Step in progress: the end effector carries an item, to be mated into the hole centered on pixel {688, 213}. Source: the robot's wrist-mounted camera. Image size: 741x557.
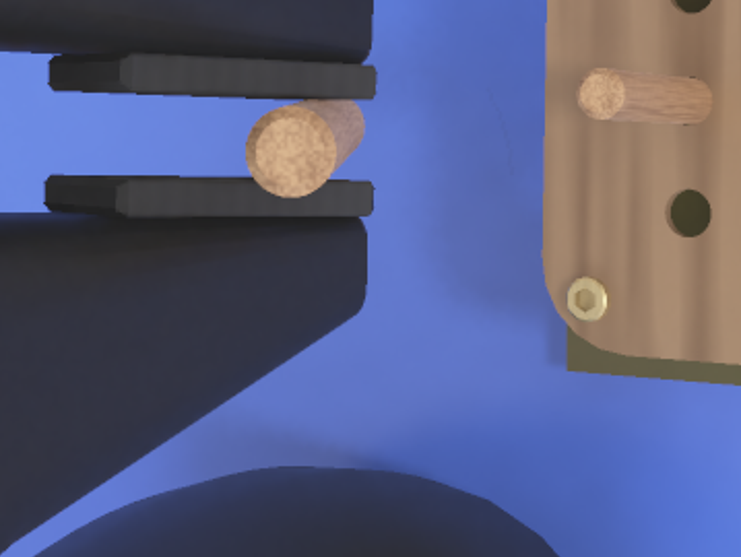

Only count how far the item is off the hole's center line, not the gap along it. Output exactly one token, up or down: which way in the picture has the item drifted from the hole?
up
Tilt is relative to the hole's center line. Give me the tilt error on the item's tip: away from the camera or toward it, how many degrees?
Away from the camera, 27°
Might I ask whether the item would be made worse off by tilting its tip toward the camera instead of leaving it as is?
No
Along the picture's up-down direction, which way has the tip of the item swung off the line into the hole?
Upward
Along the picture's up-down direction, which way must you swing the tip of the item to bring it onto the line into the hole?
Downward
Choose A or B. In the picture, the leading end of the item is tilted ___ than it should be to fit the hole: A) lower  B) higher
B
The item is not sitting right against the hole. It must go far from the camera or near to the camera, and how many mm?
Near to the camera, by 1.9 mm.
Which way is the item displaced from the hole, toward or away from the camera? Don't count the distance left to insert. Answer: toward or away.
away
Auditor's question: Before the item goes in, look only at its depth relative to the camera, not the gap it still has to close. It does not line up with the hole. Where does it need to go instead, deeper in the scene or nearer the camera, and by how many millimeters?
Nearer the camera, 1.9 mm
